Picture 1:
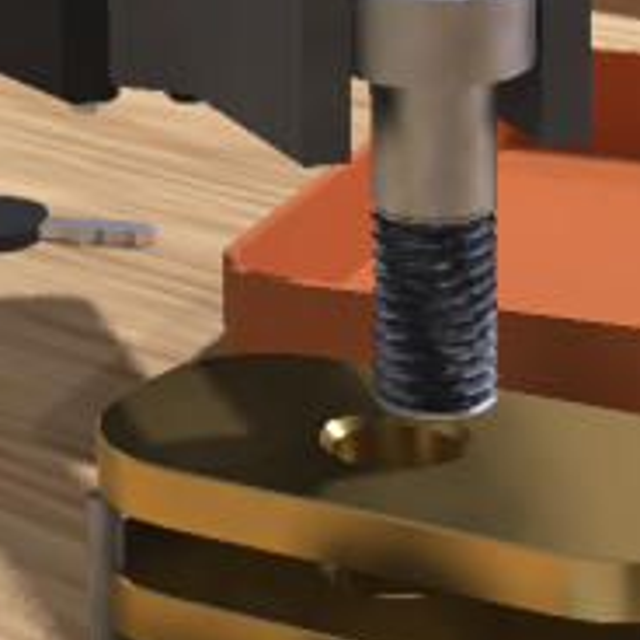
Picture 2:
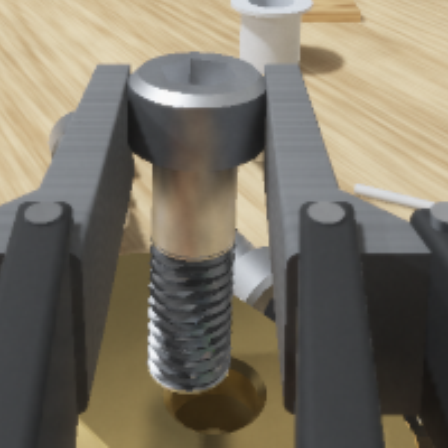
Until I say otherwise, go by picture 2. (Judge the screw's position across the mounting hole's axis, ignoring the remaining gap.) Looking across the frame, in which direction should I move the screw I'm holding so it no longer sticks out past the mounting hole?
To the right.
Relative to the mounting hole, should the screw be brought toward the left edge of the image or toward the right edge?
It should be brought toward the right edge.
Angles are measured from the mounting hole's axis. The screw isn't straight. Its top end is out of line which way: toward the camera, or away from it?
away
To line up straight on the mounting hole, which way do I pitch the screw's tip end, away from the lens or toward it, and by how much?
Away from the lens, 2°
